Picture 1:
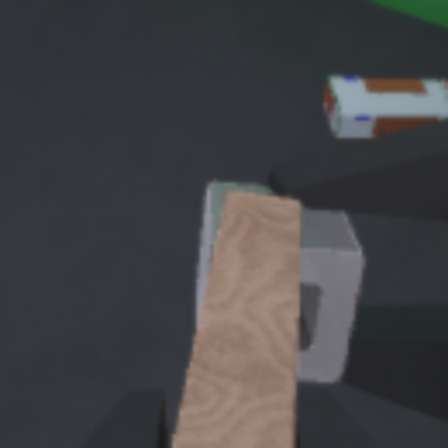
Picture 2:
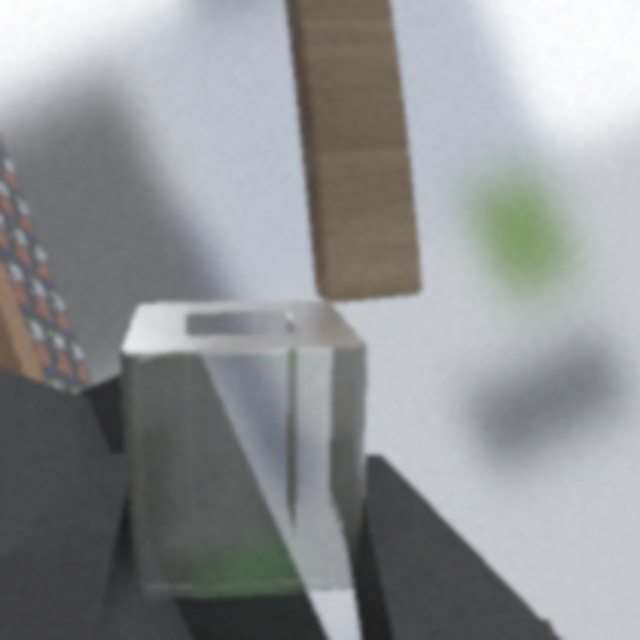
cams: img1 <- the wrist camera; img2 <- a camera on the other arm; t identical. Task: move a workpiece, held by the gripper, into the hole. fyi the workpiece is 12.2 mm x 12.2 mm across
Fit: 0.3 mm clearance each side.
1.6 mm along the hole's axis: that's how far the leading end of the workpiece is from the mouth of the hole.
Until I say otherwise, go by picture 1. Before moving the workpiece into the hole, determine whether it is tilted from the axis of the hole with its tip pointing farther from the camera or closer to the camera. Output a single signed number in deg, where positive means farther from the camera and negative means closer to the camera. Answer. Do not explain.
-2
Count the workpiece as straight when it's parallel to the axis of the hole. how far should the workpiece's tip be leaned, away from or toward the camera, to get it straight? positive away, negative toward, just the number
+2°
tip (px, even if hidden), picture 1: [259, 227]
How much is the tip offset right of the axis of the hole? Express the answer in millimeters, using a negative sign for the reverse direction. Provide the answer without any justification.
-0.4
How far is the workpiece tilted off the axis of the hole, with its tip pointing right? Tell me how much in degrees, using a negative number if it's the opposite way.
8
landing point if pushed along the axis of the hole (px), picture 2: [367, 309]
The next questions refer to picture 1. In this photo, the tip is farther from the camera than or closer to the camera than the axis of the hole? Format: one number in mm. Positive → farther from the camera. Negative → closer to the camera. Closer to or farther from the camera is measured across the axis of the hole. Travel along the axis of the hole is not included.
-17.9
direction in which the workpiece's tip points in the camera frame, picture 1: [0.08, -0.48, 0.87]
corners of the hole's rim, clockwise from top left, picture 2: [186, 312], [286, 310], [299, 333], [184, 336]
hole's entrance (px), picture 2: [239, 322]
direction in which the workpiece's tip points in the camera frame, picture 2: [0.10, 0.99, 0.12]
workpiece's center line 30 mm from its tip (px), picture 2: [343, 67]
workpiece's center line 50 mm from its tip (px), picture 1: [235, 425]
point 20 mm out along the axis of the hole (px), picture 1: [292, 378]
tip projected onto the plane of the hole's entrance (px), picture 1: [258, 223]
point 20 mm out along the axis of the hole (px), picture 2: [236, 153]
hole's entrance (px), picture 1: [280, 316]
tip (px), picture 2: [367, 296]
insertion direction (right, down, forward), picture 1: [-0.05, -0.42, 0.90]
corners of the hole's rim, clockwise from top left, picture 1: [247, 280], [321, 286], [310, 350], [239, 345]
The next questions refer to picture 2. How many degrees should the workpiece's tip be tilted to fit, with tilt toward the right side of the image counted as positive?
-6°
